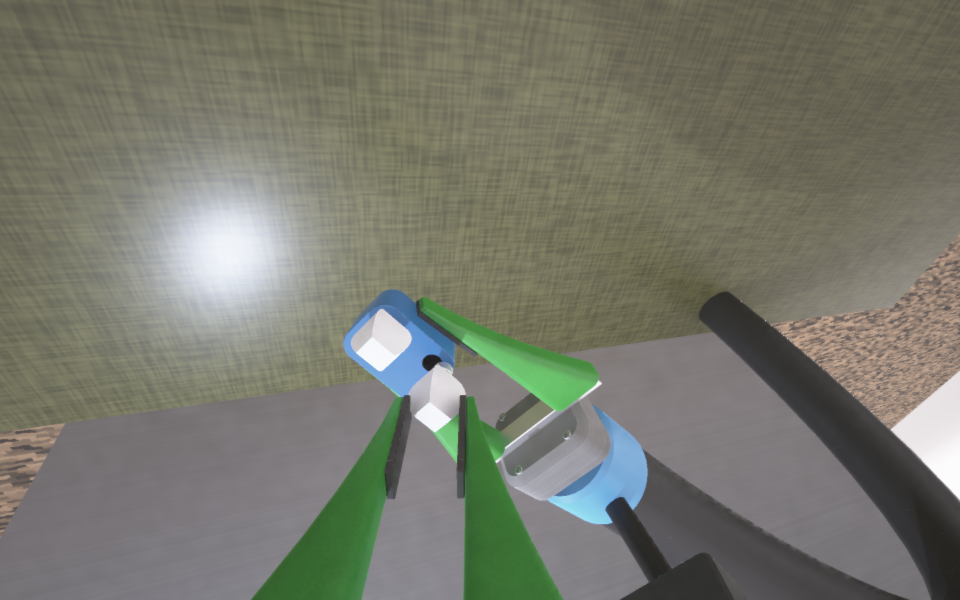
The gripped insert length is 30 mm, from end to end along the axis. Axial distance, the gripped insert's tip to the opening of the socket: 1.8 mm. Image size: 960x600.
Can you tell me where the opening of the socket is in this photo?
(432, 363)
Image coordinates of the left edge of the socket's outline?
(422, 362)
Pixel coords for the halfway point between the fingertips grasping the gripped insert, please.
(435, 406)
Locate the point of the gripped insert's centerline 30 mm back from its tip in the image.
(432, 416)
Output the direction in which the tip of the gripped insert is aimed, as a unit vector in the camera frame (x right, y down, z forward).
[0.05, -0.41, 0.91]
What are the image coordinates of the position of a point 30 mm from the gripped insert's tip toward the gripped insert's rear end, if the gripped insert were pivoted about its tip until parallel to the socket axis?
(438, 413)
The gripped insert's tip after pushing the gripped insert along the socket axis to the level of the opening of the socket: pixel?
(443, 367)
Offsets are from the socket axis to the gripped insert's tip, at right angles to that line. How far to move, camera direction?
1.2 mm toward the camera.
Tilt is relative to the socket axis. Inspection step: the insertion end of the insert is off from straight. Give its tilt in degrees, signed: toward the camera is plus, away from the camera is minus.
3°
